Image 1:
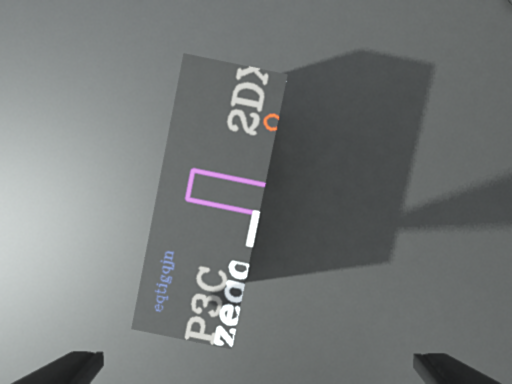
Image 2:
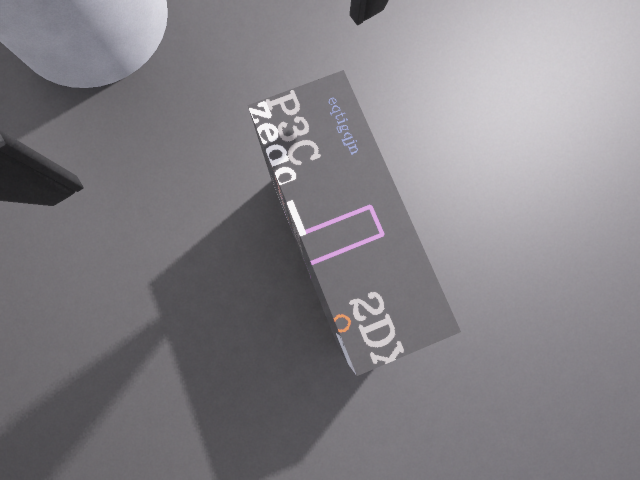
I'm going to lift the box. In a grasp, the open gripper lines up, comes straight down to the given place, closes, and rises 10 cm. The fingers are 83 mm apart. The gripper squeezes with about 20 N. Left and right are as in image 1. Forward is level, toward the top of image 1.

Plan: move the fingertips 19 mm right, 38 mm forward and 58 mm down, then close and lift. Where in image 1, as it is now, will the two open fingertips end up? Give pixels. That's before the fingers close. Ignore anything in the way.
(201, 201) and (410, 202)

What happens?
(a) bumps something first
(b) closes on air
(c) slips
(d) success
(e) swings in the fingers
a

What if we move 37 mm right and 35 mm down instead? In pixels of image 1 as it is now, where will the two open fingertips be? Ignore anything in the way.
(246, 313) and (483, 314)

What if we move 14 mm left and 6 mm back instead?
(54, 380) and (361, 382)
